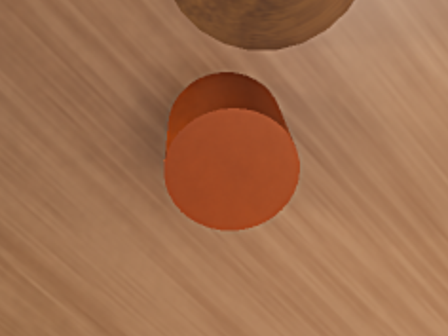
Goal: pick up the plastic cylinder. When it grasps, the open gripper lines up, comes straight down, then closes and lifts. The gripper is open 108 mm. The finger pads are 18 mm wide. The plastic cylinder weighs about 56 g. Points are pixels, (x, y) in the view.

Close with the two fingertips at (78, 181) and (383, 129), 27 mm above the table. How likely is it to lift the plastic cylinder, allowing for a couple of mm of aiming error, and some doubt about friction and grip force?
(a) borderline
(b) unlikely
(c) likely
c
